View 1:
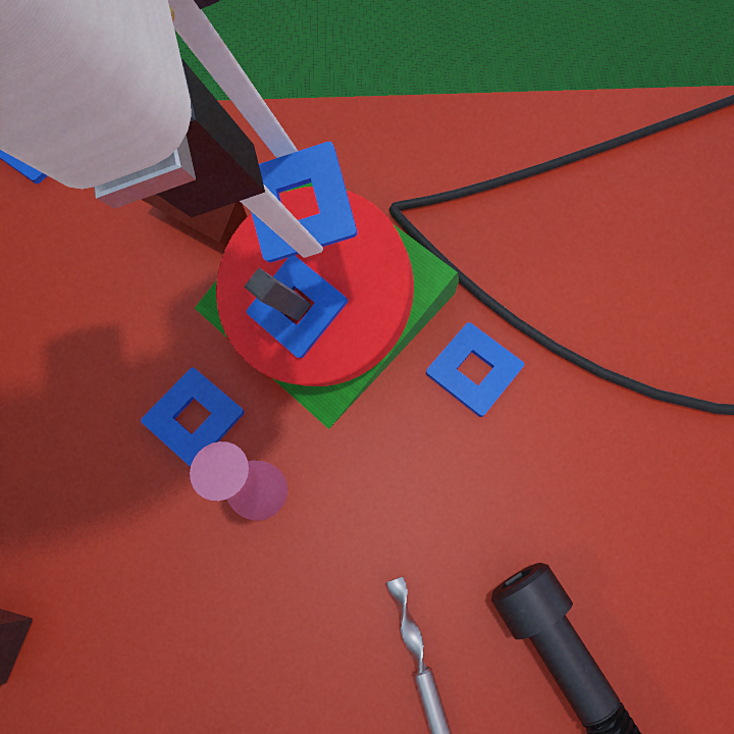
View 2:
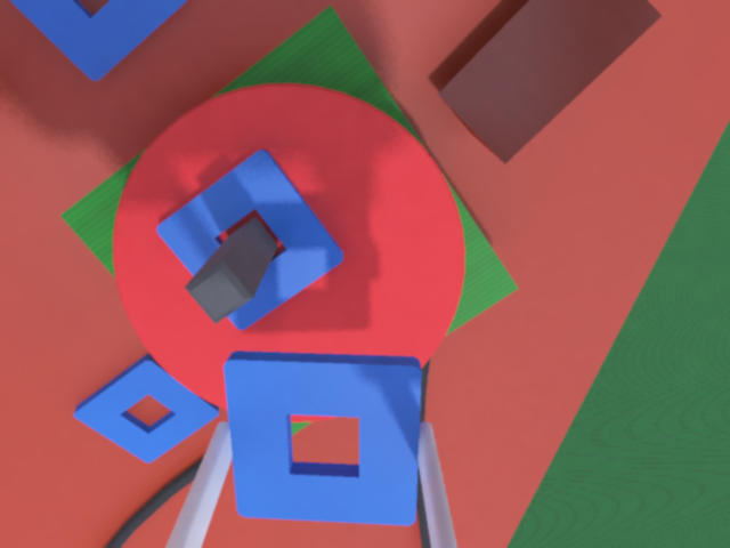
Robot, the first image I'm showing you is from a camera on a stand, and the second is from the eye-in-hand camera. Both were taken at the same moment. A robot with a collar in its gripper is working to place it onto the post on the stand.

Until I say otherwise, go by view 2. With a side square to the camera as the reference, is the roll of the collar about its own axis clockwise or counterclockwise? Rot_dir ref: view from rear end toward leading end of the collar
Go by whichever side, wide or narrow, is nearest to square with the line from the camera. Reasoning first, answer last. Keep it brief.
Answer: Across its leading end, its midline runs from (236, 430) to (418, 438)
Square to the camera, that would run from (236, 415) to (415, 453)
So it's rolled about 11° counterclockwise
Answer: Counterclockwise
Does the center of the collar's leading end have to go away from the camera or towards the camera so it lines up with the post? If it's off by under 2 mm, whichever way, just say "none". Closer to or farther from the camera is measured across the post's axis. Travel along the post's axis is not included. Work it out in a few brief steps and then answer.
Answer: View 2: leading end at (326, 434), post at (217, 294)
View 1: leading end at (300, 204), post at (258, 283)
Let g be the gap along the axis, d the offset away from view 2's camera, and s the offset to the right in view 2
s ≈ 30.6 mm
In view 2 it looks 12.9 mm out along the axis: 0.38 g + 0.88 d - 0.28 s = 12.9
In view 1 it looks 1.4 mm out along the axis: 0.47 g - 0.78 d + 0.42 s = 1.4
Solving: g = 9.4 mm, d = 20.3 mm
Answer: Towards
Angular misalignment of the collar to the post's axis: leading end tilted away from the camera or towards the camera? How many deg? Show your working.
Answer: If it were straight, the collar would be seen about 32° from end-on
It's seen about 36° from end-on
Its rear end leans 36 - 32 = 4° away from the camera, so its leading end points towards the camera
Answer: Towards, 4 degrees
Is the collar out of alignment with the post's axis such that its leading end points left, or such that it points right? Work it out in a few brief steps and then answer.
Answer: Leading end at (326, 434)
10 mm back along its center line: (319, 464)
If it were straight, that would be at (324, 461)
The difference has a component of 3.4 px left
At about 5.0 px/mm, that's 3.4 / 5.0 = 0.7 mm
Its rear end leans asin(0.7 / 10) = 4° that way, so its leading end points right
Answer: Right
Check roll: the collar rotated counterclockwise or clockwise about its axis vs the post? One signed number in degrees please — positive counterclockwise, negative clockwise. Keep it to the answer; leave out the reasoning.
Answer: -35
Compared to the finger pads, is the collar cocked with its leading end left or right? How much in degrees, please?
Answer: Right, 4 degrees
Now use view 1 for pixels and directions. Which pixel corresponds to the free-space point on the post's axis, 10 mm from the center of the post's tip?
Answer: (248, 277)
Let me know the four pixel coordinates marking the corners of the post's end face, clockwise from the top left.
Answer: (257, 271), (270, 281), (259, 296), (246, 285)
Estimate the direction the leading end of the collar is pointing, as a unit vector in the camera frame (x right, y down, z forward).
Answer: [0.12, 0.04, 0.99]
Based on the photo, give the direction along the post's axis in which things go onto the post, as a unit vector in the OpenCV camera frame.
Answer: [0.21, 0.11, 0.97]
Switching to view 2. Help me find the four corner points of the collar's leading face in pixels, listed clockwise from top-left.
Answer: (228, 349), (421, 355), (415, 511), (242, 503)
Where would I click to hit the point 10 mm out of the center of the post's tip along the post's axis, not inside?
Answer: (206, 310)
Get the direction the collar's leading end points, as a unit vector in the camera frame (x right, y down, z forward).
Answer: [0.07, -0.35, 0.93]
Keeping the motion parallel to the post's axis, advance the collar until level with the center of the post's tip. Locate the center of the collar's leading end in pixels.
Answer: (327, 411)
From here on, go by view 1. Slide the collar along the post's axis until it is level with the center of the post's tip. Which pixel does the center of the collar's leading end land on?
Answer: (307, 213)
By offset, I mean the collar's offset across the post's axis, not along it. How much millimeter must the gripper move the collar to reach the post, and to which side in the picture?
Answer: 21.9 mm to the left
